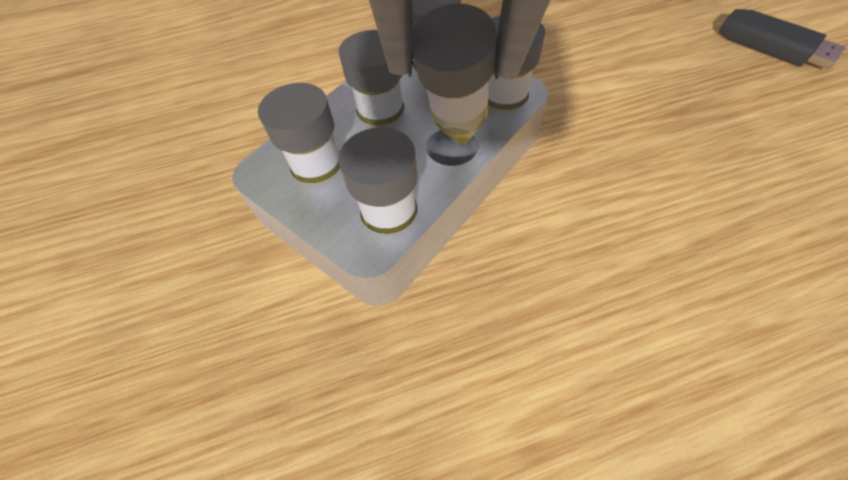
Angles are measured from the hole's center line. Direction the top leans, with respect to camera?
Toward the camera.

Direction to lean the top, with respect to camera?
Away from the camera.

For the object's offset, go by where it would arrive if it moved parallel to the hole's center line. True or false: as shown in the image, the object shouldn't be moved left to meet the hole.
False

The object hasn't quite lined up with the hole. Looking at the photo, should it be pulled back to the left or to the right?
It should be pulled back to the left.

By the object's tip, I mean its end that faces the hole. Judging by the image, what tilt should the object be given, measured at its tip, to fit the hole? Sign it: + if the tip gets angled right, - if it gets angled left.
-4.4°

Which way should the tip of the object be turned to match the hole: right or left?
Left
